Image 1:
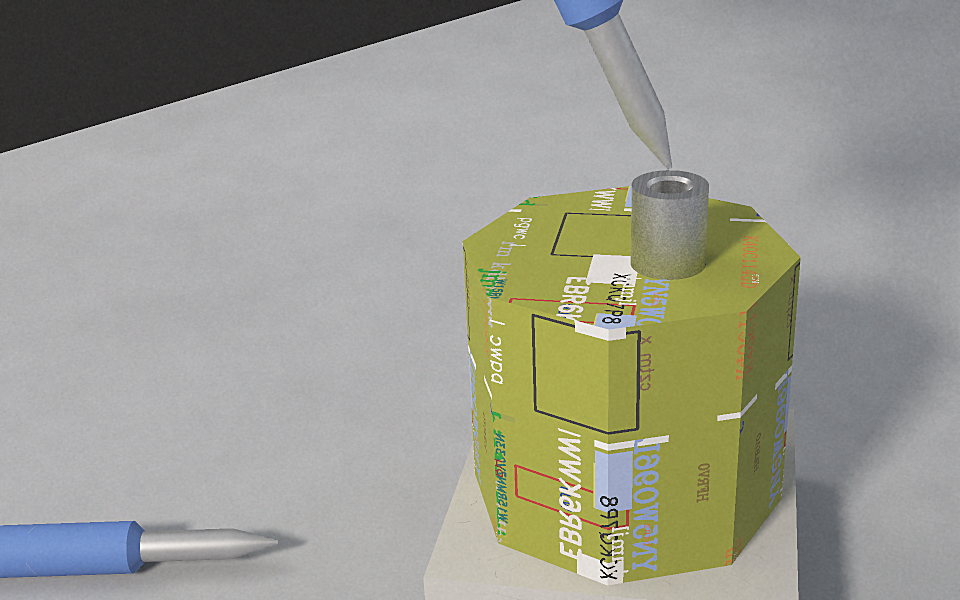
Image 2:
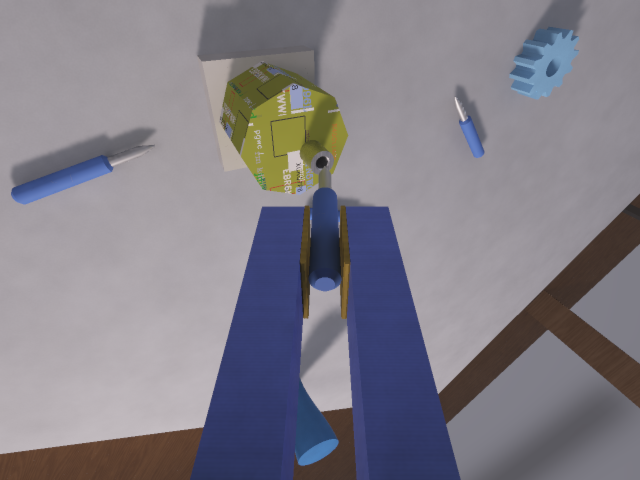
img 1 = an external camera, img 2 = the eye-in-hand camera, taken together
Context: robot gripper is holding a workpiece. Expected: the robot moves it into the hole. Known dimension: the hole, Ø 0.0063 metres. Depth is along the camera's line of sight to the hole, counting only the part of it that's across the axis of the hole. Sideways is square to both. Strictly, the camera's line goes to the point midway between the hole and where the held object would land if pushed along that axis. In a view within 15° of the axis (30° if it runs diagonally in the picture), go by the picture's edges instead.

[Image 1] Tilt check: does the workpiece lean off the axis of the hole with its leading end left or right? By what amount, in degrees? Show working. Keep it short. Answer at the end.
Leading end at x=669, y=168
20 mm back along its center line: x=616, y=55
If it were straight, that would be at x=673, y=44
The difference has a component of 56.2 px left
At about 6.61 px/mm, that's 56.2 / 6.61 = 8.5 mm
Its rear end leans asin(8.5 / 20) = 25° that way, so its leading end points right
Final answer: right, 25°
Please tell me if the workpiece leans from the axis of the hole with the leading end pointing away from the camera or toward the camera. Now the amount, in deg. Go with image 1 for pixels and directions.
toward, 3°
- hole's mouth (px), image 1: x=670, y=184
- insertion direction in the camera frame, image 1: [0.04, 0.89, 0.46]
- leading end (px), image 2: x=325, y=166
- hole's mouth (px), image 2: x=322, y=163
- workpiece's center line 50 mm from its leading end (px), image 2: x=325, y=230
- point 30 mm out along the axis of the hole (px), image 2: x=352, y=193
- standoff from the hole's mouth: 3.0 mm
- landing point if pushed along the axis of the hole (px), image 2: x=322, y=164
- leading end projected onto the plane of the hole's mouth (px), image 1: x=669, y=185
